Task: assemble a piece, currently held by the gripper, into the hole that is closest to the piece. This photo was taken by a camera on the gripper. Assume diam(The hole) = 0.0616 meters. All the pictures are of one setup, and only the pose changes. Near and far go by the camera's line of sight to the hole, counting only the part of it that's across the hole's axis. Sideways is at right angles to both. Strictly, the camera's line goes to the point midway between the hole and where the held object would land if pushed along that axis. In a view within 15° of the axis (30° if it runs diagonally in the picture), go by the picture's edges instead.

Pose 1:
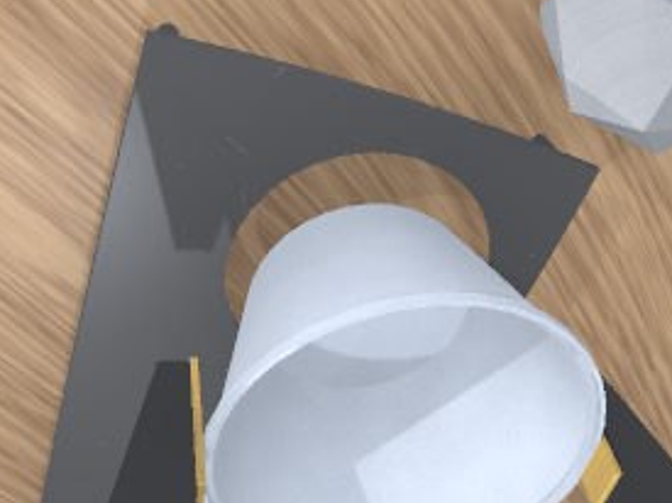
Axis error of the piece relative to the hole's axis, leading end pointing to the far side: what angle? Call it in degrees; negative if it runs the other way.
0
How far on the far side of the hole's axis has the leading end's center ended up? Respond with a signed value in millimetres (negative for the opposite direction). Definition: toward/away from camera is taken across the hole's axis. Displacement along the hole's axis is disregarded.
+4.3
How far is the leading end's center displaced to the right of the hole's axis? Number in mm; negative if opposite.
-1.9
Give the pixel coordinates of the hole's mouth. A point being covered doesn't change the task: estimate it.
(361, 275)
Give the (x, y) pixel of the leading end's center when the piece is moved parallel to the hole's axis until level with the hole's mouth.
(358, 292)

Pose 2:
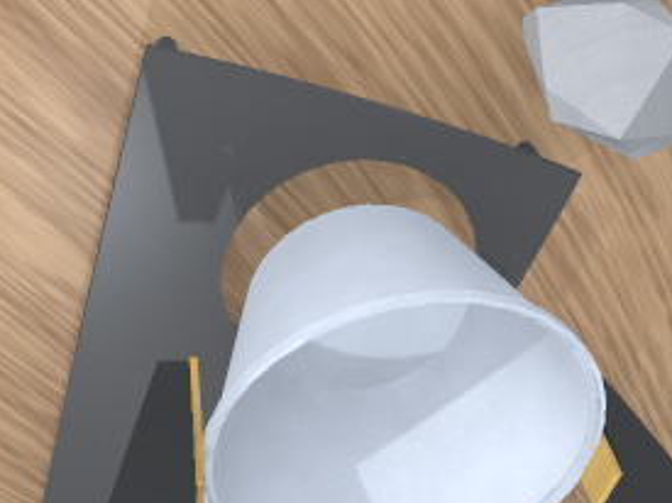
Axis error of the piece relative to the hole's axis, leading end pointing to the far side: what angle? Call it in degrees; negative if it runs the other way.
0
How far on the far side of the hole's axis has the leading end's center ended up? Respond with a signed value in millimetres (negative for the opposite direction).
0.0
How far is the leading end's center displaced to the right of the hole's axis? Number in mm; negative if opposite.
0.0
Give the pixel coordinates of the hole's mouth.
(352, 277)
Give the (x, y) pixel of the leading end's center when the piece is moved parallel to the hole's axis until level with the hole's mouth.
(352, 277)
